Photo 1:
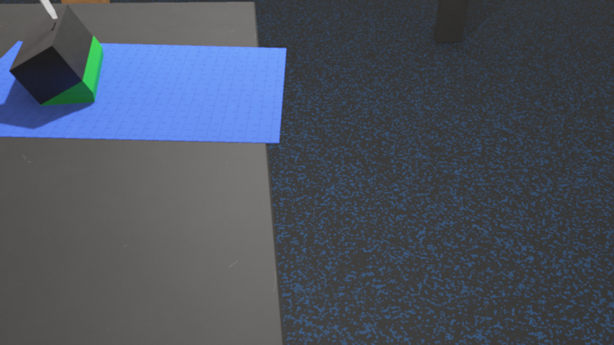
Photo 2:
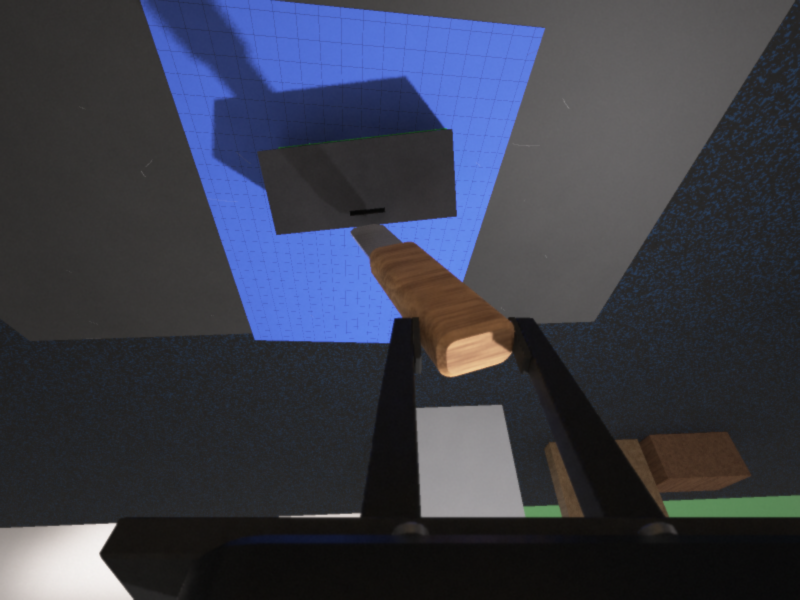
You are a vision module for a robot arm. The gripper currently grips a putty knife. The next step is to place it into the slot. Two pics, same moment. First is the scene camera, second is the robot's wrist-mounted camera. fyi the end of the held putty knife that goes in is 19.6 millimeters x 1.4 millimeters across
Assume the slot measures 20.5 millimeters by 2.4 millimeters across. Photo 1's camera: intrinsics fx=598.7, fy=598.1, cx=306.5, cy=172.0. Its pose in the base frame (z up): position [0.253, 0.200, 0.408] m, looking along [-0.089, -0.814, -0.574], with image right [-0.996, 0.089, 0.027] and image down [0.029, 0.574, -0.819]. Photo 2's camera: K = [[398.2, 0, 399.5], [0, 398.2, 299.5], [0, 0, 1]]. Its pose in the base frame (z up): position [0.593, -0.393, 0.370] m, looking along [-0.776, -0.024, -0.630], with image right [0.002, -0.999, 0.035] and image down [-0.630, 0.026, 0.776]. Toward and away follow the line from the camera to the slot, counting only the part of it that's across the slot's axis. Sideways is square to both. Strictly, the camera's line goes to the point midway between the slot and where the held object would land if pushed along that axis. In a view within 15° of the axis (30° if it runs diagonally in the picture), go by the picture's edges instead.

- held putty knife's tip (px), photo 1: (55, 18)
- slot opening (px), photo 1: (53, 26)
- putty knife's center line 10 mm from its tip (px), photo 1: (49, 9)
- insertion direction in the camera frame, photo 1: [0.44, 0.68, 0.59]
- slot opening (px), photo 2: (367, 211)
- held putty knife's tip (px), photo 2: (364, 226)
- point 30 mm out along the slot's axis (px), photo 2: (361, 222)
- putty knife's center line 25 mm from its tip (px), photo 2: (374, 237)
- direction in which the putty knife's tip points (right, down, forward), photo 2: [-0.29, -0.39, 0.87]
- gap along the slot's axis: 5.9 mm
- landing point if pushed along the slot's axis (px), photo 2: (365, 224)
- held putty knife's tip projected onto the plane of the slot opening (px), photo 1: (59, 23)
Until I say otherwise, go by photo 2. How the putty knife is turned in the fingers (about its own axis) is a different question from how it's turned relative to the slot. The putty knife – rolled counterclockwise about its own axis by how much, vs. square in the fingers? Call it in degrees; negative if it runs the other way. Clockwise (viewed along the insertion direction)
6.6
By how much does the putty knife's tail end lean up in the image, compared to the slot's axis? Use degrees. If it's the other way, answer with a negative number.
-1.3
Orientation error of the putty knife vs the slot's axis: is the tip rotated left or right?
left
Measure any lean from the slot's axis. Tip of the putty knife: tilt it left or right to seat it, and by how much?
Right by 18.1°
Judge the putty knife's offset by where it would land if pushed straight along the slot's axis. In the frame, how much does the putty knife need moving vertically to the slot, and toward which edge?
7.4 mm, toward the top edge
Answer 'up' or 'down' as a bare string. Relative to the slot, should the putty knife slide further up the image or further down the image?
up
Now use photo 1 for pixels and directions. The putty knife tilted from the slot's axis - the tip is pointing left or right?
left
